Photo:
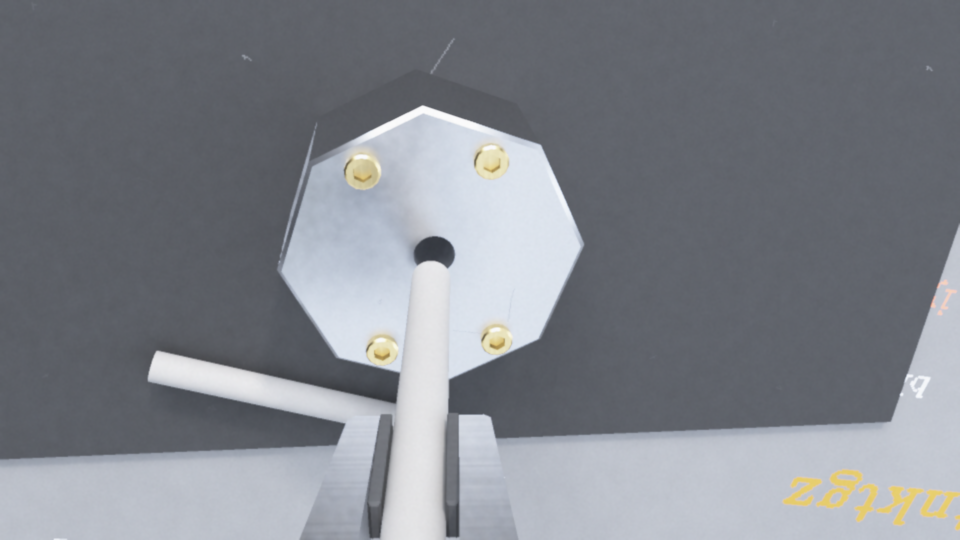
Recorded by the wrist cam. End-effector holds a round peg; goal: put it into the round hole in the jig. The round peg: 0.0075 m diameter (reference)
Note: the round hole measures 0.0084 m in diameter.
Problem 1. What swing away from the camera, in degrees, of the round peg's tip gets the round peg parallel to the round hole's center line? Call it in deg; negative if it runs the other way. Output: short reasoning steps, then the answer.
If it were straight, the round peg would be seen about 28° from end-on
It's seen about 26° from end-on
Its rear end leans 28 - 26 = 2° toward the camera, so its tip points away from the camera
Answer: -2
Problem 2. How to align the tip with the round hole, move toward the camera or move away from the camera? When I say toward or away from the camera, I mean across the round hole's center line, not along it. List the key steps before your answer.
Tip at (431, 278), round hole at (434, 255)
Gap along the axis ≈ 5.5 mm
Pushed straight in, it lands at (429, 266)
Its miss has a component of 10.2 px away from the camera
Scale that way ≈ 4.46 px/mm
Offset = 10.2 / 4.46 = 2.3 mm
Answer: Toward
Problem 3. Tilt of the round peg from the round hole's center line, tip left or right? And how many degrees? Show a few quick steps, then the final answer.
Tip at (431, 278)
50 mm back along its center line: (420, 435)
If it were straight, that would be at (453, 447)
The difference has a component of 30.7 px left
At about 7.26 px/mm, that's 30.7 / 7.26 = 4.2 mm
Its rear end leans asin(4.2 / 50) = 5° that way, so its tip points right
Answer: 5 degrees right
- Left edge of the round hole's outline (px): (413, 257)
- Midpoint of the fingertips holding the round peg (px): (420, 429)
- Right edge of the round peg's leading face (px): (450, 276)
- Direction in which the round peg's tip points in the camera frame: [-0.03, -0.42, 0.91]
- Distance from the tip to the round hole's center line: 2.6 mm
